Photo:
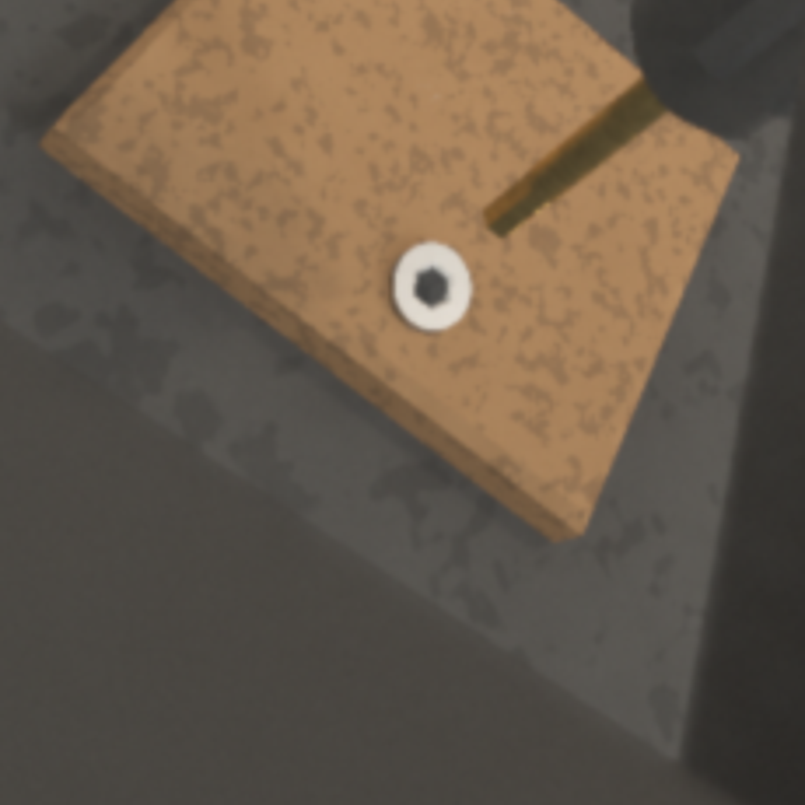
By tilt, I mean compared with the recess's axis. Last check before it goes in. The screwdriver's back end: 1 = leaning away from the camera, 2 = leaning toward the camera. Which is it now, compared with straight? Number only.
1
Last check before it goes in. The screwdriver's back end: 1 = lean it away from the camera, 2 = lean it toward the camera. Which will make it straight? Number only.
2
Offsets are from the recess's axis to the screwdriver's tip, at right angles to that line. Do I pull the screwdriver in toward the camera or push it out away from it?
Push it out away from the camera, 1.3 mm.
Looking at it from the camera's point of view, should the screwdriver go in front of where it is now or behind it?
behind
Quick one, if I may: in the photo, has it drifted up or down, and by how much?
Up, 2.9 mm
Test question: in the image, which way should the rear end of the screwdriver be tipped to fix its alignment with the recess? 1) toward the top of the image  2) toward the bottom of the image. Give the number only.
2
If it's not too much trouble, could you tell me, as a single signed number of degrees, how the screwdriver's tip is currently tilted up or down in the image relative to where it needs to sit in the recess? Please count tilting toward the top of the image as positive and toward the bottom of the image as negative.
-5.9°
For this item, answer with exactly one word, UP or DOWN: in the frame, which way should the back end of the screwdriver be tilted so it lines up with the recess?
DOWN
